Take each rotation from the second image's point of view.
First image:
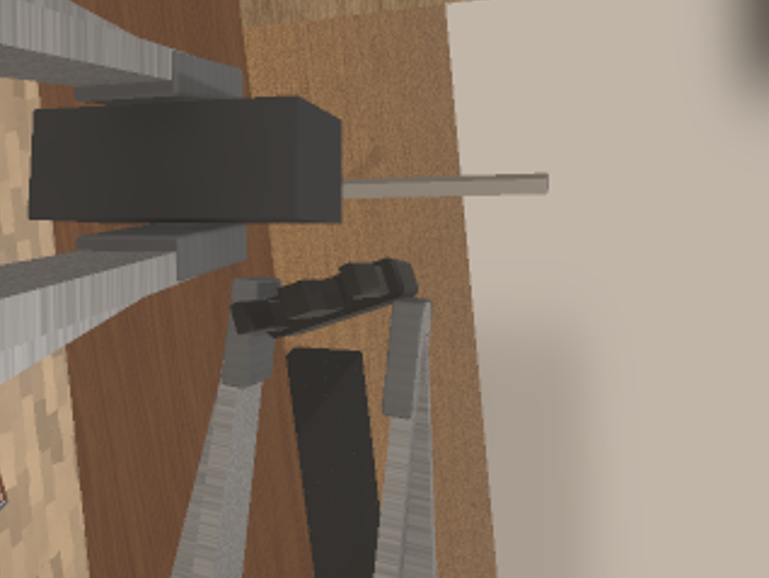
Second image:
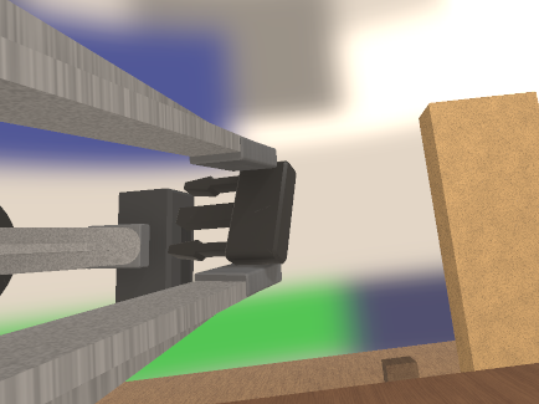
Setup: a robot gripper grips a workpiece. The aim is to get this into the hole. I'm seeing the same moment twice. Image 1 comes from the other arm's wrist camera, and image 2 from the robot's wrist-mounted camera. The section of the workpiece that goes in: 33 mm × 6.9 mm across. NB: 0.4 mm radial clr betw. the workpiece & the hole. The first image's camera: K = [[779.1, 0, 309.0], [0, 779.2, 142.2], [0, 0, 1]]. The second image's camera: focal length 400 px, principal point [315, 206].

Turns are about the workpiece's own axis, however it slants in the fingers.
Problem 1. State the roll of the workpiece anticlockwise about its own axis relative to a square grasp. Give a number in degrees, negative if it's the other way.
-25

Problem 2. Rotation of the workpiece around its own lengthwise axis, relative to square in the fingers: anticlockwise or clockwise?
clockwise
